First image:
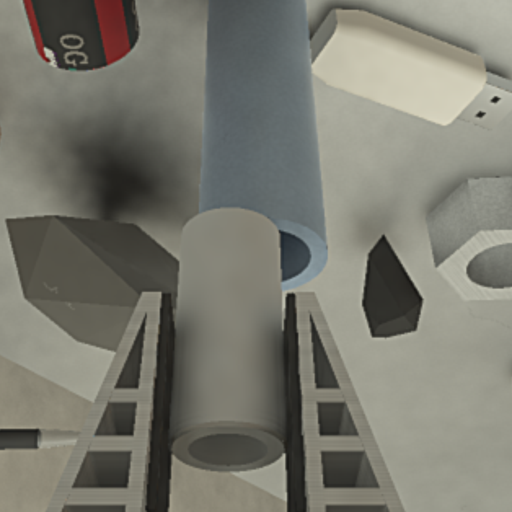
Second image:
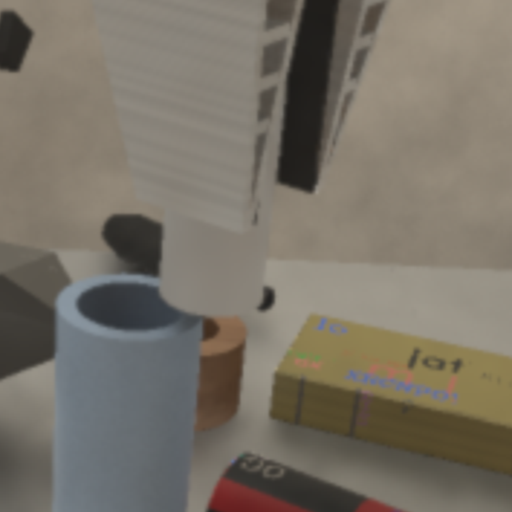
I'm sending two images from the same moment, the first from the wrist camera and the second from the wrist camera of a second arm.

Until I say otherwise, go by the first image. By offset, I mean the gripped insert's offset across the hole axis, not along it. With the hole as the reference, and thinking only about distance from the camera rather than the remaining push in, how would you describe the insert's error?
Closer to the camera than the target
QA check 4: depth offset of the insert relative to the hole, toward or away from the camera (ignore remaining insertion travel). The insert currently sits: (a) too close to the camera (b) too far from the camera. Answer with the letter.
a
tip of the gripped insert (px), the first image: x=230, y=238
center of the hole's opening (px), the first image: x=262, y=257
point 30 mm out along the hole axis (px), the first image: x=266, y=446
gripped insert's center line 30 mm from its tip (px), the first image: x=228, y=440
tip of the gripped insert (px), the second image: x=211, y=293
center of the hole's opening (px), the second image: x=130, y=305
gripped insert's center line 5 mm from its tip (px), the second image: x=214, y=260
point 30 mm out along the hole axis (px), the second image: x=141, y=96
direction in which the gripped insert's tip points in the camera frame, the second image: [-0.09, 0.84, 0.54]
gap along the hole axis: 3.5 mm
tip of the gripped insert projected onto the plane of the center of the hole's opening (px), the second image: x=209, y=315
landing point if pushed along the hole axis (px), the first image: x=230, y=219
